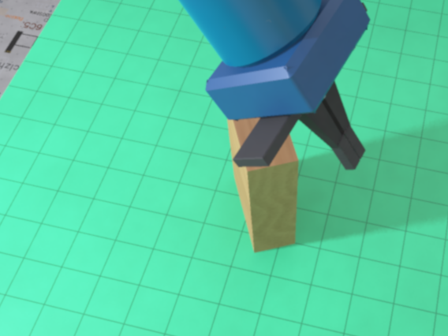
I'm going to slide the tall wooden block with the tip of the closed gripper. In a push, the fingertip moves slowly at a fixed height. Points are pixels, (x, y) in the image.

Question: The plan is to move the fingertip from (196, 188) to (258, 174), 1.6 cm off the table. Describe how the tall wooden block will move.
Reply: It slides, and turns clockwise by about 30° (seen from above).
